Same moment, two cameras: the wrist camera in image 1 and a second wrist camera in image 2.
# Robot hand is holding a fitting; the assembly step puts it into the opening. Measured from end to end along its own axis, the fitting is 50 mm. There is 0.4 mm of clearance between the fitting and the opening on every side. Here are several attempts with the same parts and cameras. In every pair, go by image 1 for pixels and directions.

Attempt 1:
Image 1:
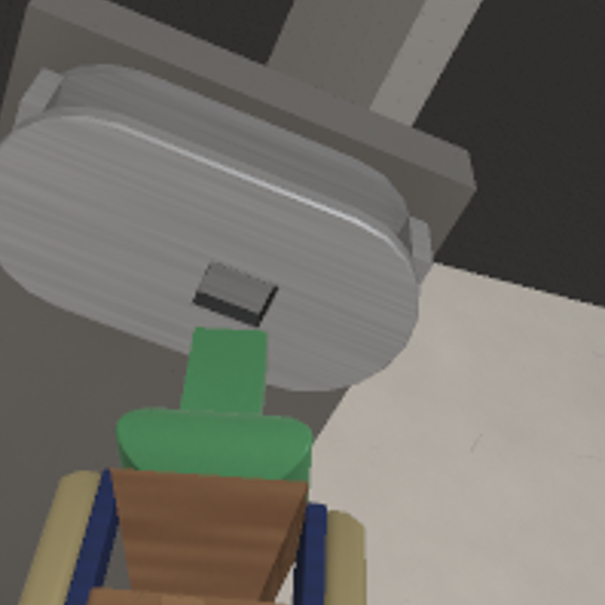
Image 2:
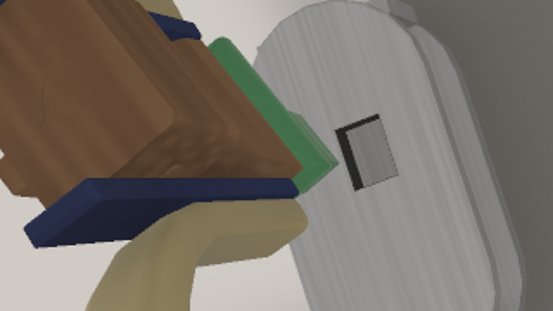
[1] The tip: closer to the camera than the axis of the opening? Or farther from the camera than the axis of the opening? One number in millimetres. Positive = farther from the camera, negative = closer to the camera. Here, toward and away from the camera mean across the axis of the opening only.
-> -2

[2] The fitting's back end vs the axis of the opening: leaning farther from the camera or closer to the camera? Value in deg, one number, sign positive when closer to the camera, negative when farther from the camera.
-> -7.4

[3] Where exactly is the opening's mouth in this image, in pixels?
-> (235, 295)

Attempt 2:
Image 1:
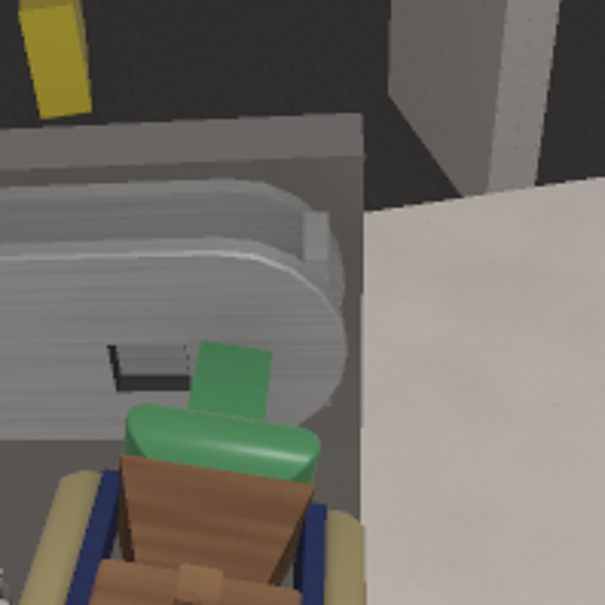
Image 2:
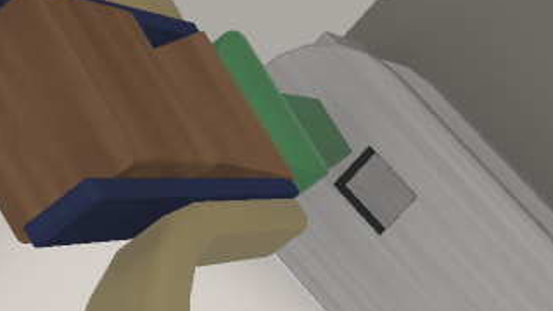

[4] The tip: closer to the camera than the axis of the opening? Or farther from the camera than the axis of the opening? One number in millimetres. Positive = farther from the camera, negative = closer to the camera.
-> -3

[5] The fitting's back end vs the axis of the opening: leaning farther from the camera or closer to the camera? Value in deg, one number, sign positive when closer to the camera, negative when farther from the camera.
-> 0.8

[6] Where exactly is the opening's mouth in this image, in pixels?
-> (150, 369)

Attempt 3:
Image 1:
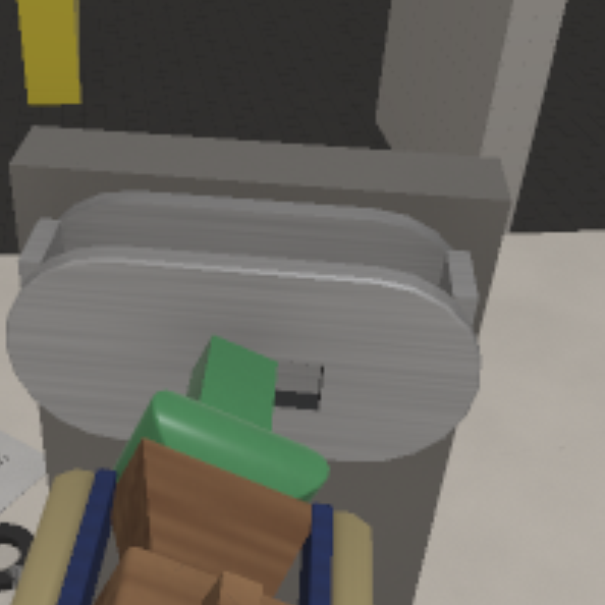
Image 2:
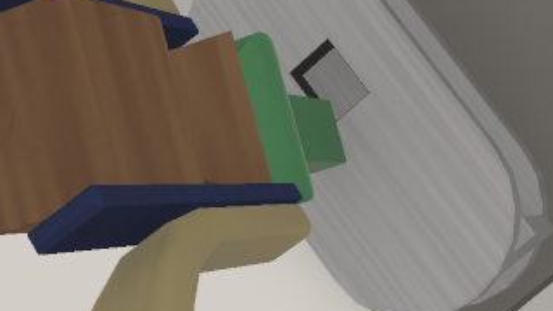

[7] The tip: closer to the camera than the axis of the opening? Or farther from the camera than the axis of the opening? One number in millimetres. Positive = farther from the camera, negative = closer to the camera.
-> -5

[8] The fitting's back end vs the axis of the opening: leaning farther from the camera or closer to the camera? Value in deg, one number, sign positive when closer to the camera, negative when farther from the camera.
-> 0.0

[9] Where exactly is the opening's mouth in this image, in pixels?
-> (282, 385)

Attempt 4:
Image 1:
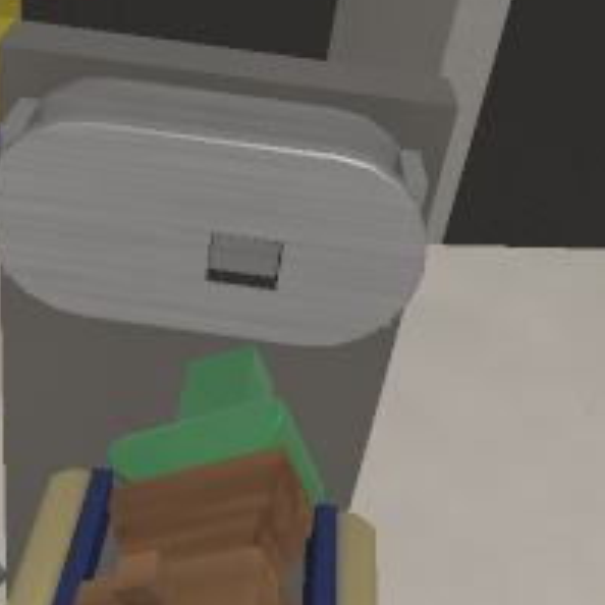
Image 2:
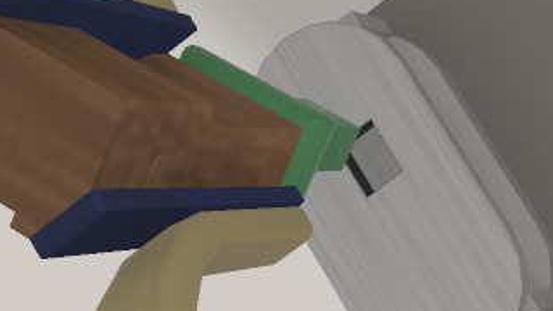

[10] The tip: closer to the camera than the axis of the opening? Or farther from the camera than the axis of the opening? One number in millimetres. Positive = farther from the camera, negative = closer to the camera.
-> 5

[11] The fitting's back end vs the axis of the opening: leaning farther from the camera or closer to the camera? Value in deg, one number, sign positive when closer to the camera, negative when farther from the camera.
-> 0.0

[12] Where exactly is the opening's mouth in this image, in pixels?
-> (244, 262)

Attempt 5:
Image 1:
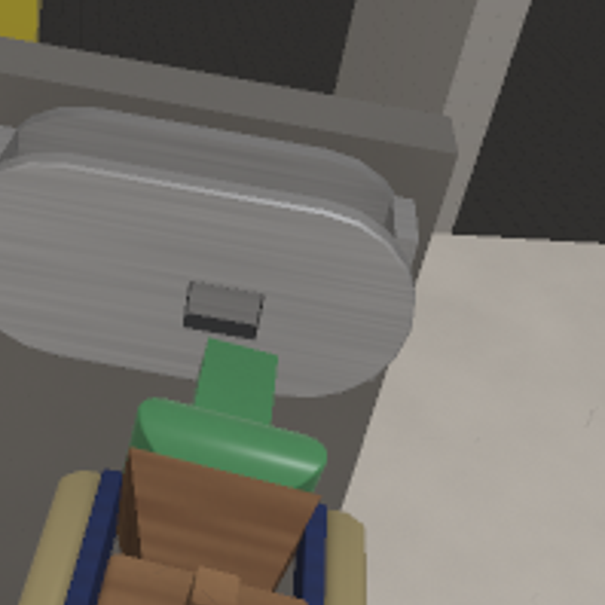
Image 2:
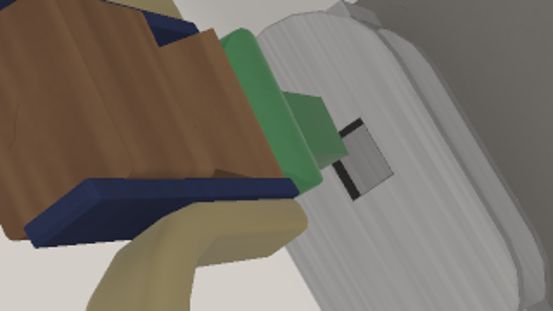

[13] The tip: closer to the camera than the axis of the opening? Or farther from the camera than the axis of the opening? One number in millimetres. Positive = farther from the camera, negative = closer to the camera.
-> 1

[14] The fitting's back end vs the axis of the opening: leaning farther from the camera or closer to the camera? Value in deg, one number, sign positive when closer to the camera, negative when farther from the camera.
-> -0.6

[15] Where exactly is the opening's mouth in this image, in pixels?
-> (222, 311)

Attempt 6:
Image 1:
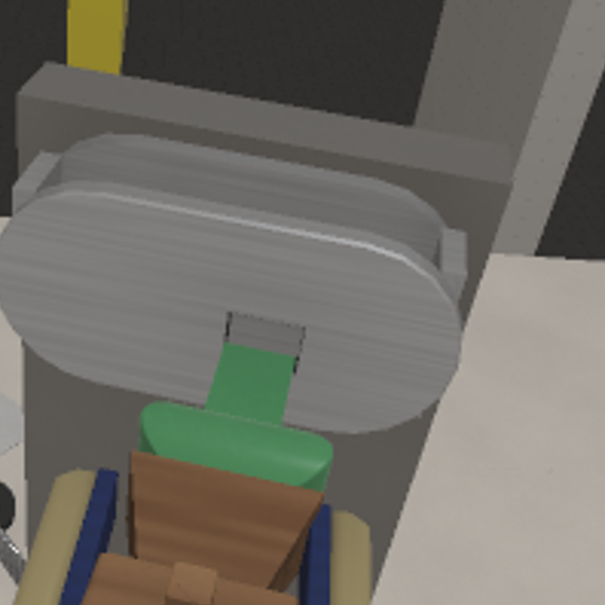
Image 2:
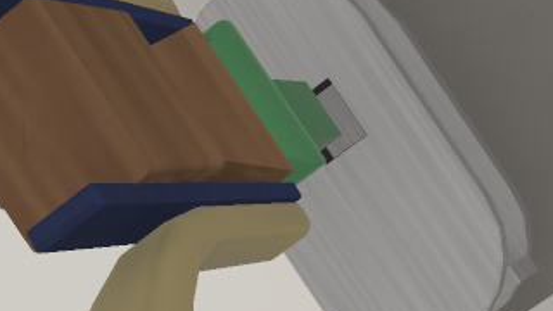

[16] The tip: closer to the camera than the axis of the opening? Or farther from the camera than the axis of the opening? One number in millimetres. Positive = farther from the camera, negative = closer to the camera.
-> 0

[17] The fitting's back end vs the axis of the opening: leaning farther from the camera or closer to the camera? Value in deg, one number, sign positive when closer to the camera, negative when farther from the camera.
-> -0.5

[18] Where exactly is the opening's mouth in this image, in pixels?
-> (262, 343)
